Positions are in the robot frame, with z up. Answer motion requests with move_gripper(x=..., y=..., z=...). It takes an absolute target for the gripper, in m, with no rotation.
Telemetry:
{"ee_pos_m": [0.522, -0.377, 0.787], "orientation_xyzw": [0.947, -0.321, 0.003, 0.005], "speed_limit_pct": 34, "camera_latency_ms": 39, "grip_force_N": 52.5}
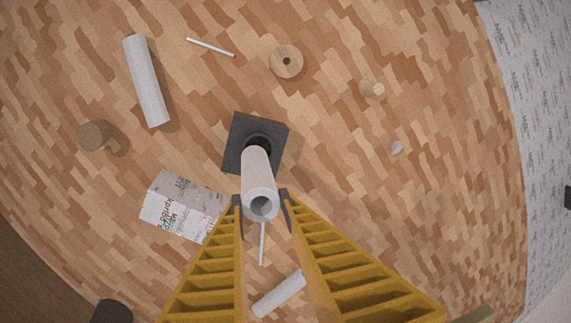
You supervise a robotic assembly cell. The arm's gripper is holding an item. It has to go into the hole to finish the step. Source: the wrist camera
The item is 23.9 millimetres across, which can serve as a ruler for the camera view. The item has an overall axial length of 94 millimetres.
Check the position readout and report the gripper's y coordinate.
-0.377
